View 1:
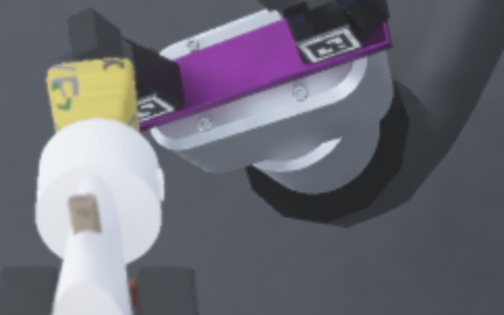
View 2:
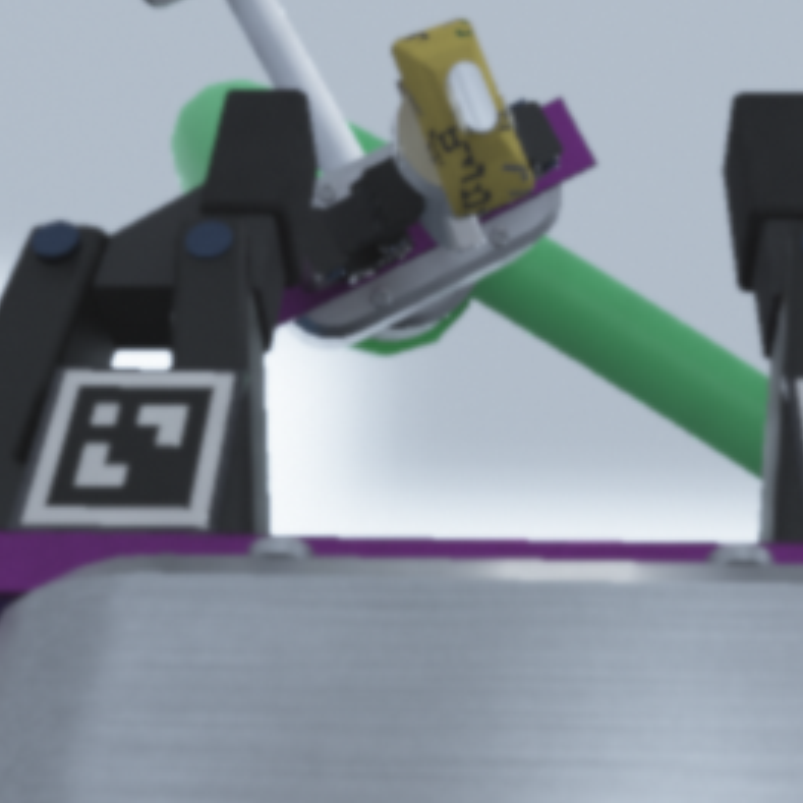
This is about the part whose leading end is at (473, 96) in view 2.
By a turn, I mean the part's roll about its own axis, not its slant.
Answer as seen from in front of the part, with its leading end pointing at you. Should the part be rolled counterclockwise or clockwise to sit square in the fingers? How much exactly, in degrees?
7° counterclockwise
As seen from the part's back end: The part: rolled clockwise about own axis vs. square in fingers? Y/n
no
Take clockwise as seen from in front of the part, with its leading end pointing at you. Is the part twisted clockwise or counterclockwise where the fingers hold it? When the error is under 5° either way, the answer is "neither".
clockwise
